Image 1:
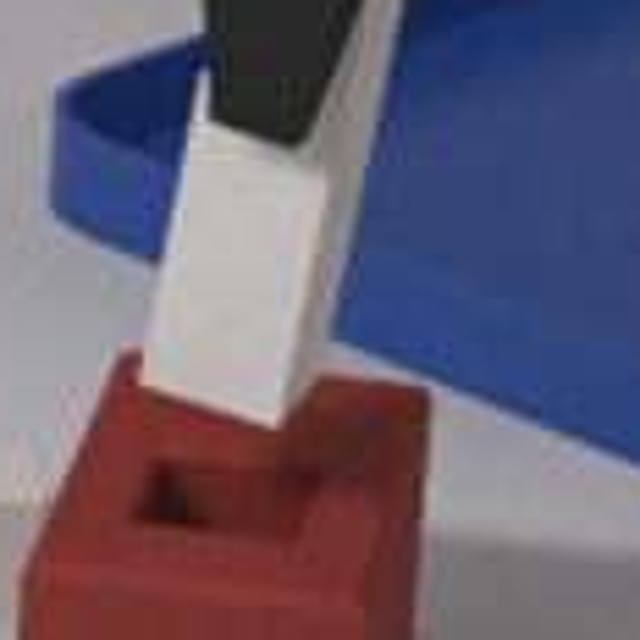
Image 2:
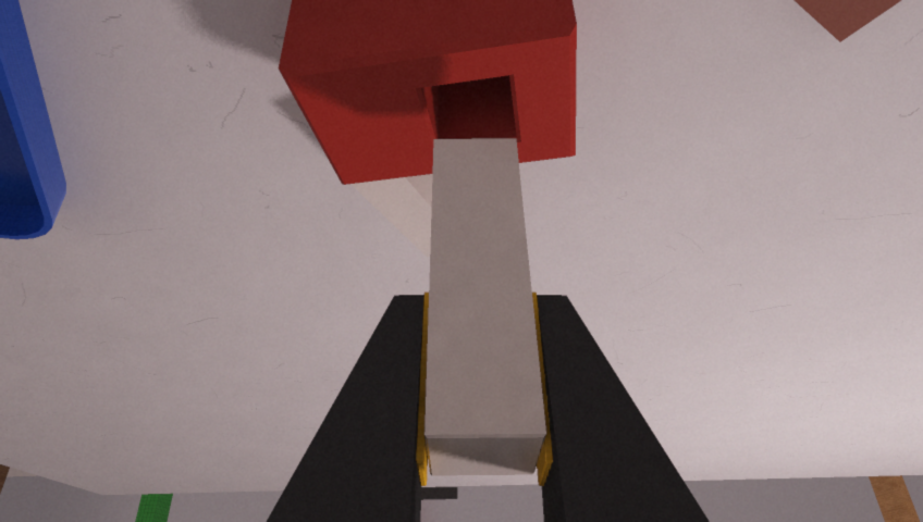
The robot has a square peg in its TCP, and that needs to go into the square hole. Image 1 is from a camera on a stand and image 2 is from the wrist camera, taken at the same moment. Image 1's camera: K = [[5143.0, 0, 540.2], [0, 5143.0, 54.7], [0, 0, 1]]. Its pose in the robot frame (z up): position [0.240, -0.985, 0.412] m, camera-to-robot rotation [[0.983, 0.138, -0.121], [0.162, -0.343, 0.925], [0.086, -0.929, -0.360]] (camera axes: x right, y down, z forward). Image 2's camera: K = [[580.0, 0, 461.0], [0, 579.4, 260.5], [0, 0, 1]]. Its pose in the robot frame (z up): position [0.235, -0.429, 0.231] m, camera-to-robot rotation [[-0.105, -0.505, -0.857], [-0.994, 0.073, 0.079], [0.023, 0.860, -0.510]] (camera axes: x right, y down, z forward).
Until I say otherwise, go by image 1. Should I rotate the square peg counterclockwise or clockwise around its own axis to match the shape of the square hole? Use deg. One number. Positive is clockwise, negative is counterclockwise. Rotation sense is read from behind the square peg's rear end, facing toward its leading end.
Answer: -9
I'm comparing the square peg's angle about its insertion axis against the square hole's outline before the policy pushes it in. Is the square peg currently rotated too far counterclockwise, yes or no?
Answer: No.
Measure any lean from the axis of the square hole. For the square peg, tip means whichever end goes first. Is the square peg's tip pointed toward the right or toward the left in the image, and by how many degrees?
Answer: Toward the left, 7°
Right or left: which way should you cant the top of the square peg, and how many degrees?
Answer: Left, 7 degrees
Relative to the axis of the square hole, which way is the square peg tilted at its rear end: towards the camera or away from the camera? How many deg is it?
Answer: 1 degree towards
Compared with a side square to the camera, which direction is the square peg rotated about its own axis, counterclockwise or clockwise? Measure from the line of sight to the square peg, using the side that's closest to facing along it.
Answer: clockwise
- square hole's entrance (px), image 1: (228, 493)
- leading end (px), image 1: (230, 380)
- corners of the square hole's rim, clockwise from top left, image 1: (161, 448), (322, 468), (297, 540), (132, 519)
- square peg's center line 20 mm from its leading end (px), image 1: (261, 235)
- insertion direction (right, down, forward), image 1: [-0.09, 0.93, 0.36]
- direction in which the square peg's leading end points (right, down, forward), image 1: [-0.21, 0.90, 0.37]
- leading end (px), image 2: (474, 168)
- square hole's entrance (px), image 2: (471, 116)
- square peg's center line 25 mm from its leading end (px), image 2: (477, 253)
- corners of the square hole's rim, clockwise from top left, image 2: (420, 90), (509, 78), (517, 139), (438, 149)
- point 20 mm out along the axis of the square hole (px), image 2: (474, 182)
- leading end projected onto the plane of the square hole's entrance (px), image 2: (472, 119)
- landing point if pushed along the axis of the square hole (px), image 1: (222, 493)
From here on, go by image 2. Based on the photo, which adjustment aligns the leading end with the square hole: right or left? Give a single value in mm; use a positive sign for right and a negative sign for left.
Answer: -0.2
